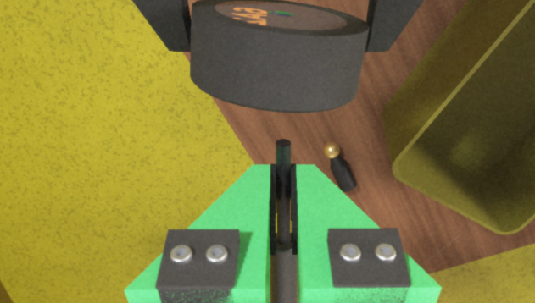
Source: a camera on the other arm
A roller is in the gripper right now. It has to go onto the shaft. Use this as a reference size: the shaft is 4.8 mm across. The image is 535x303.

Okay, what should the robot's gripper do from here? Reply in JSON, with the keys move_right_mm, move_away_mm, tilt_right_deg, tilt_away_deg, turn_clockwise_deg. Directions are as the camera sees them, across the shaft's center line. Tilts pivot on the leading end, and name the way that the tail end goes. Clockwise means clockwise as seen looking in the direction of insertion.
{"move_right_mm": 2.5, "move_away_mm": 0.6, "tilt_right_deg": -7, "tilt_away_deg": -8, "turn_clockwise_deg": 0}
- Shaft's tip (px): (283,143)
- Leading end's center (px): (274,82)
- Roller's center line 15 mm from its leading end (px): (279,29)
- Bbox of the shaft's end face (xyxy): [275, 138, 290, 147]
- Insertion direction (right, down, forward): [-0.01, 0.82, 0.57]
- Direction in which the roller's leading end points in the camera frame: [-0.12, 0.89, 0.44]
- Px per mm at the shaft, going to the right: 3.2
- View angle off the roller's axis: 72.1°
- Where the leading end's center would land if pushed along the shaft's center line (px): (275,144)
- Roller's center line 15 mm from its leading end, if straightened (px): (273,31)
